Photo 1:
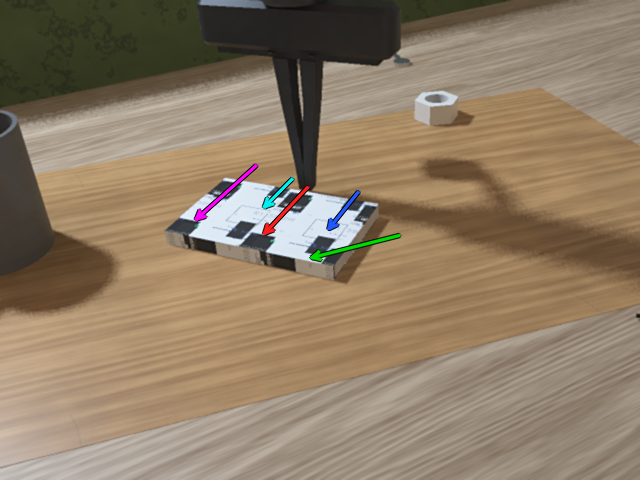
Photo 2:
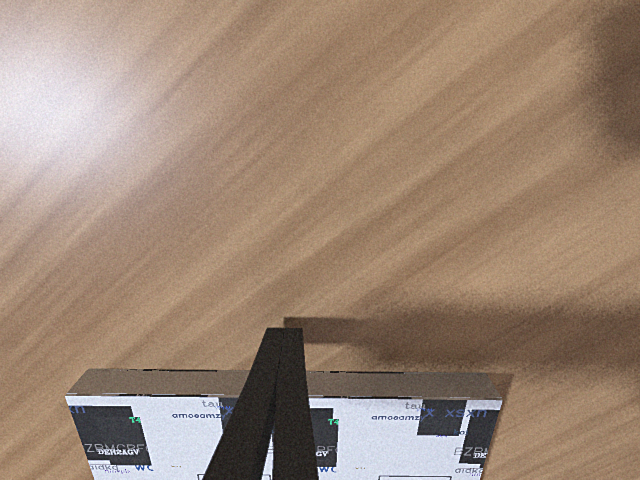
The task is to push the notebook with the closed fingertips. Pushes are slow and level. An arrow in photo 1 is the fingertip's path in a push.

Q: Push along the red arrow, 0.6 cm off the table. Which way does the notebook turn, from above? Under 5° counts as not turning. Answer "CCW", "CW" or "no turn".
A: no turn

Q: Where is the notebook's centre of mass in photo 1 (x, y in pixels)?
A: (273, 223)
